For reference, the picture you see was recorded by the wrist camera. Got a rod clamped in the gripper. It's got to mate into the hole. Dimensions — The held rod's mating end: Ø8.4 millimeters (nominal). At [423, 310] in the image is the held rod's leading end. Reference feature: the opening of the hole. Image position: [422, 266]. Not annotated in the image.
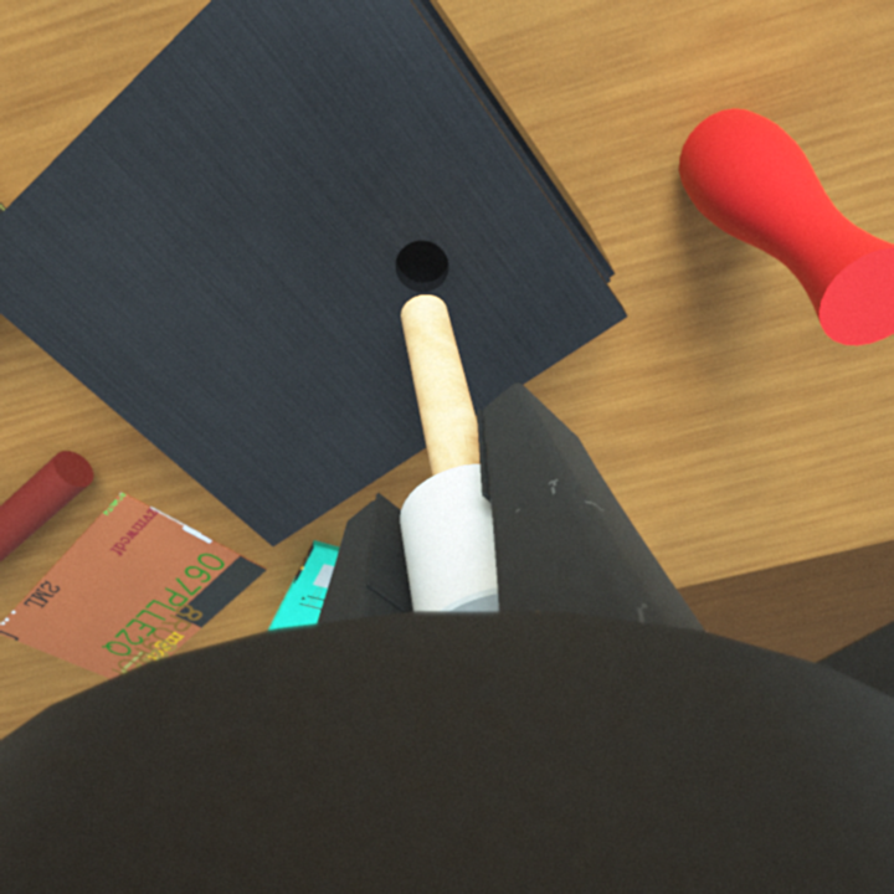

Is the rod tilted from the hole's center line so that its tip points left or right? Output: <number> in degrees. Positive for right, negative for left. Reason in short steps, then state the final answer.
Tip at [423, 310]
50 mm back along its center line: [473, 525]
If it were straight, that would be at [413, 466]
The difference has a component of 66.2 px right
At about 7.46 px/mm, that's 66.2 / 7.46 = 8.9 mm
Its rear end leans asin(8.9 / 50) = 10° that way, so its tip points left
=> -10
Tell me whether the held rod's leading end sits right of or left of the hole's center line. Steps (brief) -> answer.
Tip at [423, 310], hole at [422, 266]
Gap along the axis ≈ 8.4 mm
Pushed straight in, it lands at [424, 292]
Its miss has a component of 4.0 px right
Scale that way ≈ 5.28 px/mm
Offset = 4.0 / 5.28 = 0.8 mm
=> right
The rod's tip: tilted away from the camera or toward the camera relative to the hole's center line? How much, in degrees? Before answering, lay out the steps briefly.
Tip at [423, 310]
50 mm back along its center line: [473, 525]
If it were straight, that would be at [413, 466]
The difference has a component of 63.6 px away from the camera
At about 5.98 px/mm, that's 63.6 / 5.98 = 10.6 mm
Its rear end leans asin(10.6 / 50) = 12° that way, so its tip points toward the camera
=> toward, 12°
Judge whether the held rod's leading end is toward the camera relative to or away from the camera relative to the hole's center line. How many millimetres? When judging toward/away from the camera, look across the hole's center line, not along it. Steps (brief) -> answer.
Tip at [423, 310], hole at [422, 266]
Gap along the axis ≈ 8.4 mm
Pushed straight in, it lands at [424, 292]
Its miss has a component of 25.9 px away from the camera
Scale that way ≈ 5.02 px/mm
Offset = 25.9 / 5.02 = 5.2 mm
=> away, 5.2 mm
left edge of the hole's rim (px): [395, 264]
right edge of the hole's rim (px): [448, 268]
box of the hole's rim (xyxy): [395, 240, 449, 292]
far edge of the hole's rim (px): [420, 292]
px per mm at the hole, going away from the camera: 5.1
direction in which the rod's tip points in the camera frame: [-0.16, -0.72, 0.68]
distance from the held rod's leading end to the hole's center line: 5.2 mm
